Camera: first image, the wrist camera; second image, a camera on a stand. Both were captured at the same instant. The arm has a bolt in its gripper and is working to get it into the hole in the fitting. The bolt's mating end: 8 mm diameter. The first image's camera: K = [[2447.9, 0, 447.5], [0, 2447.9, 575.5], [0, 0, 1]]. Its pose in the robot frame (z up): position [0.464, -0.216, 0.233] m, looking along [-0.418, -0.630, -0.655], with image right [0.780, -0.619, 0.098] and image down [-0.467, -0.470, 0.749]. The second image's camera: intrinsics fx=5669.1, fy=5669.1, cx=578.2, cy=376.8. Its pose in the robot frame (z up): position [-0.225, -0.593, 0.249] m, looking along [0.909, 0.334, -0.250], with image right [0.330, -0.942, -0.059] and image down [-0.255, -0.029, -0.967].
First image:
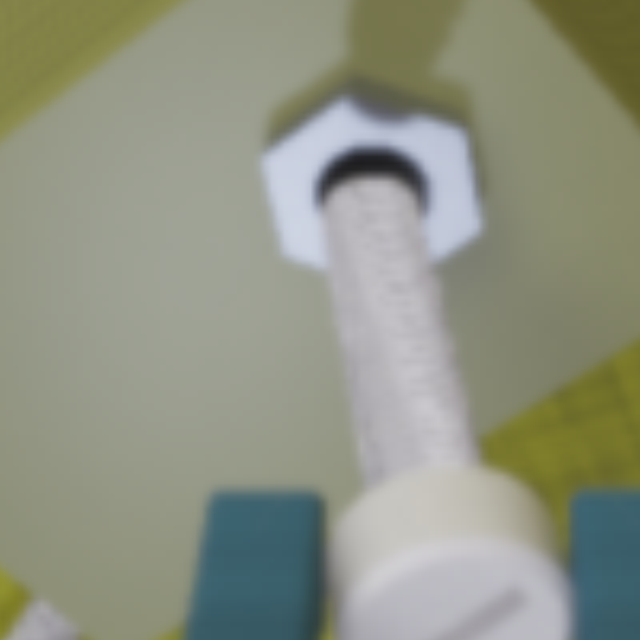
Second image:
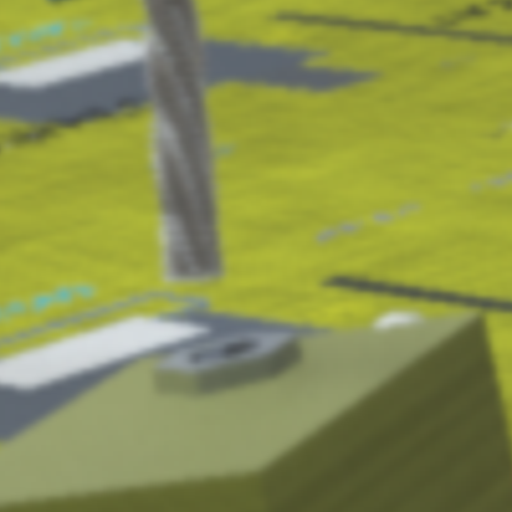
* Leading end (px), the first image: [370, 219]
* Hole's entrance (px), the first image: [372, 195]
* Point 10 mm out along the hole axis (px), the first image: [369, 267]
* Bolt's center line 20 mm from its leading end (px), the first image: [403, 379]
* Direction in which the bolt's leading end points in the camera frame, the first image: [-0.14, -0.67, 0.73]
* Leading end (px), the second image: [195, 278]
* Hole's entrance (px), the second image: [224, 351]
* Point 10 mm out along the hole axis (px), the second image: [206, 272]
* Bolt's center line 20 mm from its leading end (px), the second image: [180, 116]
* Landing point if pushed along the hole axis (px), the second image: [211, 349]
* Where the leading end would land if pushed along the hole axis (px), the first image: [373, 154]
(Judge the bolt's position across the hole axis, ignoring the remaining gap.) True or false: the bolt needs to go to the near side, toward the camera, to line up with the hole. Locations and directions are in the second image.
True
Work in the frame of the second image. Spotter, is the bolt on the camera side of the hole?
No
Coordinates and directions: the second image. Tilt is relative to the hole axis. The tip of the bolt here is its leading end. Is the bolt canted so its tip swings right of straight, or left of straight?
Left
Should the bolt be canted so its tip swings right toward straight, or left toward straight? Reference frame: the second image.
Right
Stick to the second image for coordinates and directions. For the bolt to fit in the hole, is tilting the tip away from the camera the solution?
Yes
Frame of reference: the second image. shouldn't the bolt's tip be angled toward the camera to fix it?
no
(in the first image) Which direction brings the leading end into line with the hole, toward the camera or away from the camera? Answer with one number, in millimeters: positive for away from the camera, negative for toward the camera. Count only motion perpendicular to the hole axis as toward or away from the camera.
4
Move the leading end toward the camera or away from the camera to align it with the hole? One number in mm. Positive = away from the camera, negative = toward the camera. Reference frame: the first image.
4
